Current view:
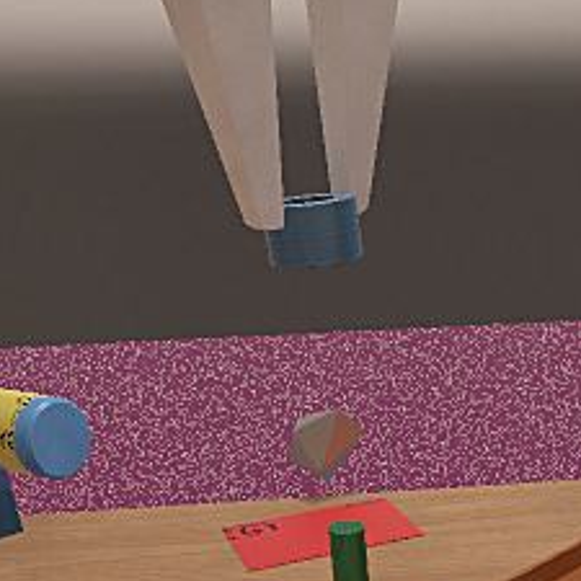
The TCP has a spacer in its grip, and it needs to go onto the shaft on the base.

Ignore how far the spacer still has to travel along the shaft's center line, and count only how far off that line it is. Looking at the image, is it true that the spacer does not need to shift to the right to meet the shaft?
No

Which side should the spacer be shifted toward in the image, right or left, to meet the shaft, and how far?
Right, 1.2 mm

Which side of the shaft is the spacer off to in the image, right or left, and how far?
Left, 1.2 mm

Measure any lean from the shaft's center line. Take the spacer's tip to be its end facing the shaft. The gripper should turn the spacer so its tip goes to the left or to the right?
So the tip goes to the left.
